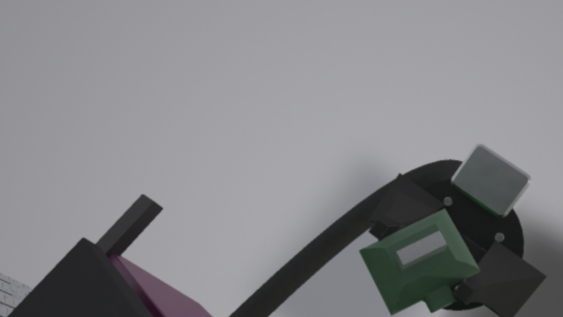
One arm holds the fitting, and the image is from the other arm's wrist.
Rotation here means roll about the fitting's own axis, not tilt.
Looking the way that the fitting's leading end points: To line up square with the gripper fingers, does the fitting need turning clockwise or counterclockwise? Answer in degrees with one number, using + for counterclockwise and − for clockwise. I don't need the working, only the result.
-25.3
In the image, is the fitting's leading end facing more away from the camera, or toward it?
toward
